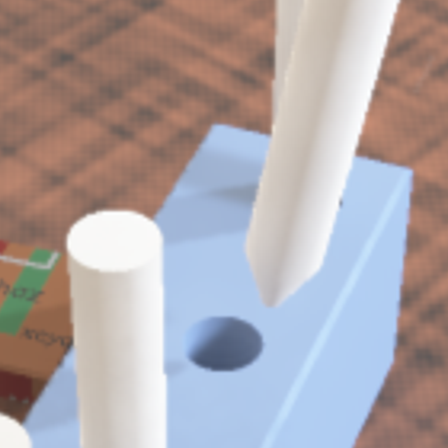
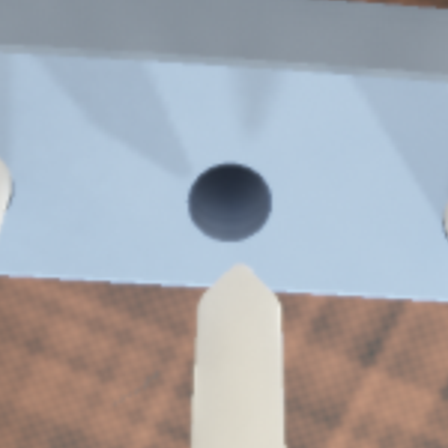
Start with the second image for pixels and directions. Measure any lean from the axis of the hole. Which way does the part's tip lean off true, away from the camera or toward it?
Toward
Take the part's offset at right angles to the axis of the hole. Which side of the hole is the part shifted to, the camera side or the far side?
The far side, 5.4 mm.
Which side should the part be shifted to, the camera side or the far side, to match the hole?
The camera side, 5.4 mm.
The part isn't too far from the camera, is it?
Yes, it is.
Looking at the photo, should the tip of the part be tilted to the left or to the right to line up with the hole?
To the left.
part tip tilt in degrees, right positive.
3
